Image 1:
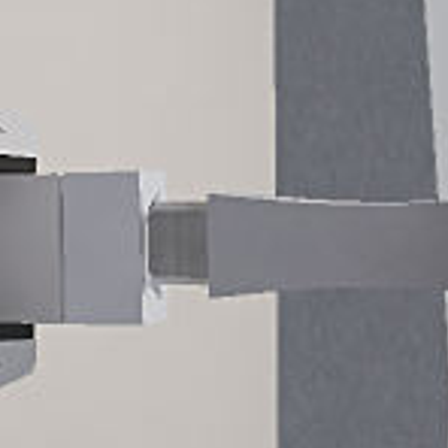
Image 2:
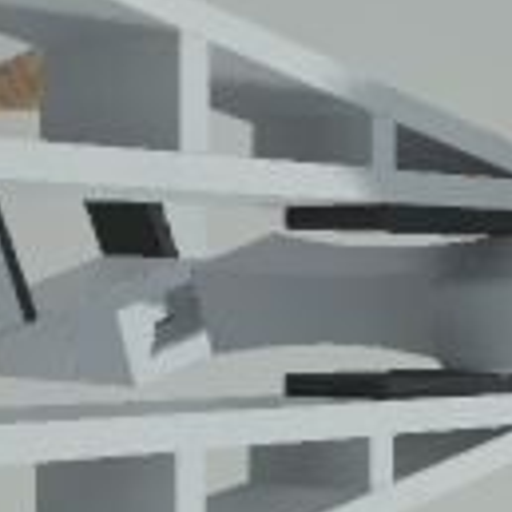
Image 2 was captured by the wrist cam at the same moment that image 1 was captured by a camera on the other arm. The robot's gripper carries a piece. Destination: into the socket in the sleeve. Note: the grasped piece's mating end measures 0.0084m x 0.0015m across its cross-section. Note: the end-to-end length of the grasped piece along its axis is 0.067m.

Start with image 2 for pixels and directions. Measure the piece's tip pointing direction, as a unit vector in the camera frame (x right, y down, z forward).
[-0.73, 0.02, 0.68]

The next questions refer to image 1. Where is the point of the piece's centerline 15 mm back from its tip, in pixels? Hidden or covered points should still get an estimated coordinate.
x=295, y=243

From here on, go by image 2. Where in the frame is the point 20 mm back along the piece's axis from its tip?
x=335, y=294

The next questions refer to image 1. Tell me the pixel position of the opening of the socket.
x=154, y=246

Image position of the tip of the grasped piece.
x=150, y=243

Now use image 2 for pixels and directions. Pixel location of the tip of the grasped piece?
x=192, y=291

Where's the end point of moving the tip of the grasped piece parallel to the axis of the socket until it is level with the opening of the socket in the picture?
x=187, y=291

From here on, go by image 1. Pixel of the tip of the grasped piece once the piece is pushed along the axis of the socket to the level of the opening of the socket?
x=144, y=243

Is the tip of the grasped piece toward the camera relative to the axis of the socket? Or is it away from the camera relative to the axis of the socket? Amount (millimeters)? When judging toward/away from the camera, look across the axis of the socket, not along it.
2.7 mm toward

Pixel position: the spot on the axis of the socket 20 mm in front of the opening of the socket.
x=347, y=246

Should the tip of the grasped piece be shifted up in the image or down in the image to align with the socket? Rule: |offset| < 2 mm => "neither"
neither

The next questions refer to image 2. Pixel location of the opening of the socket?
x=191, y=320
